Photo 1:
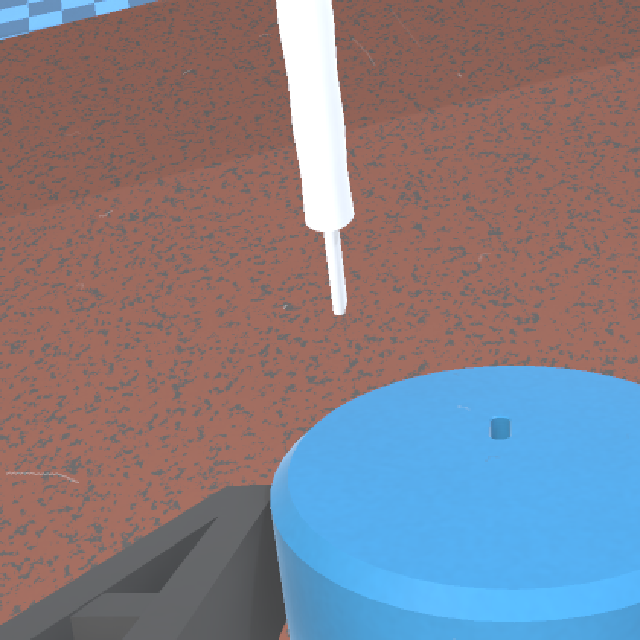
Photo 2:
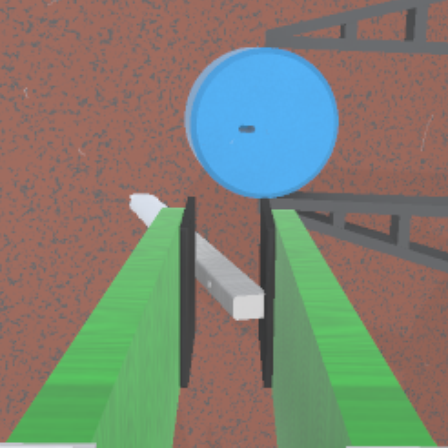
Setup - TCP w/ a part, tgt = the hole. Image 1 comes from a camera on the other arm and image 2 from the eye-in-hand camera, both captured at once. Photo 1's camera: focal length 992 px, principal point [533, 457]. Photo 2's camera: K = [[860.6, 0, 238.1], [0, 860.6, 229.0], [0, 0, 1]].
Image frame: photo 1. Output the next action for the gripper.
Tilt the part's tail end 8 deg to the far side, pivoting on its tip. Shift the part 13.9 mm right and 28.3 mm to the near side. Then push it straight in.
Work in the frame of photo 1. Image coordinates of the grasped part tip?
[340, 307]
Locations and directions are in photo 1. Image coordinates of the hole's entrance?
[500, 427]
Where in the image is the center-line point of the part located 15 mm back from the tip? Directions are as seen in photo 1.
[323, 168]
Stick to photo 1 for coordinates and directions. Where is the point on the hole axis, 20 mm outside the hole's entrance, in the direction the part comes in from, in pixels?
[497, 181]
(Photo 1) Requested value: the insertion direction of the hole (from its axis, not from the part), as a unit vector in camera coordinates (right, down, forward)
[-0.01, 0.87, 0.49]
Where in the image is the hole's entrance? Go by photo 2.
[246, 129]
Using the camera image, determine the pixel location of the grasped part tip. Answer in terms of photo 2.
[136, 196]
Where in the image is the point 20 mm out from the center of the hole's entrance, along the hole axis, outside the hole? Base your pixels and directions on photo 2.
[261, 138]
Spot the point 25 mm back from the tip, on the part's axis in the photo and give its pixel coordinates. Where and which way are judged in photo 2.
[157, 216]
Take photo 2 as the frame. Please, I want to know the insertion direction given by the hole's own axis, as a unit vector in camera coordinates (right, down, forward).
[-0.15, -0.22, 0.96]
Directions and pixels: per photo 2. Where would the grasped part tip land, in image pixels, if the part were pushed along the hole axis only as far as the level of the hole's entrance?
[136, 196]
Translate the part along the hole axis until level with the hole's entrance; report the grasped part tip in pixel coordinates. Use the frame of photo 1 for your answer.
[340, 311]
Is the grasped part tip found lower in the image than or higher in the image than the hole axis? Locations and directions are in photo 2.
Lower
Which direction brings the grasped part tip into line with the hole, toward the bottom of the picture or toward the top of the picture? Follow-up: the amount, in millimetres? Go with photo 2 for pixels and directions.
15.9 mm up
